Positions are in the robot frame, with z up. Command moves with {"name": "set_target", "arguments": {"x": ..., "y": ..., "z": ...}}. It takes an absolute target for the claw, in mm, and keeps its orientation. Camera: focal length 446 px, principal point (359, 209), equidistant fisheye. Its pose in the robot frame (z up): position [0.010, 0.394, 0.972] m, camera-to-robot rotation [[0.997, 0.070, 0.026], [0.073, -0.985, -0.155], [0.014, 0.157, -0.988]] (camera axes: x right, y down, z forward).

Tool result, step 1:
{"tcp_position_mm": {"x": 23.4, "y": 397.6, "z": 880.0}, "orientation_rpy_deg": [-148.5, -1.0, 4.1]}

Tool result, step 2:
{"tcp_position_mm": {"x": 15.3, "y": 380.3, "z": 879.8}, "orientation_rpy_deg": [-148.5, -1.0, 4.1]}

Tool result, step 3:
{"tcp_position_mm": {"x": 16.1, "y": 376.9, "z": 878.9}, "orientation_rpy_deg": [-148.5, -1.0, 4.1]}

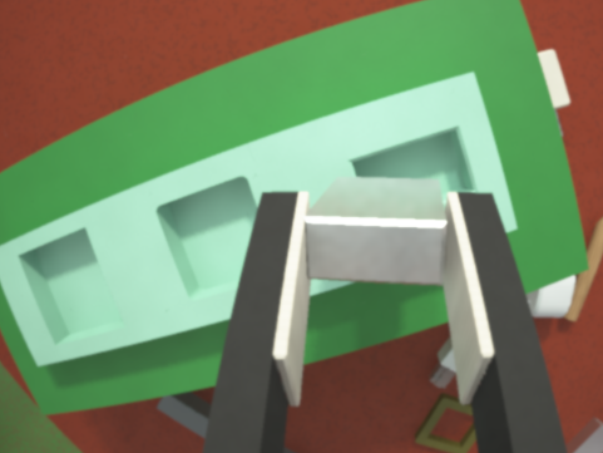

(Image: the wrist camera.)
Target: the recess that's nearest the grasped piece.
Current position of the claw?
{"x": 16.1, "y": 376.9, "z": 878.9}

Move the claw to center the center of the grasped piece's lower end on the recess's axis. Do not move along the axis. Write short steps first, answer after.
Now at {"x": 16.1, "y": 376.9, "z": 878.9}
Move by {"x": 8.7, "y": 5.7, "z": 0.0}
x: 16.1 + 8.7 = 24.8
y: 376.9 + 5.7 = 382.6
z: 878.9 + 0.0 = 878.9
Answer: {"name": "set_target", "arguments": {"x": 24.8, "y": 382.6, "z": 878.9}}

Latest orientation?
[-148.5, -1.0, 4.1]
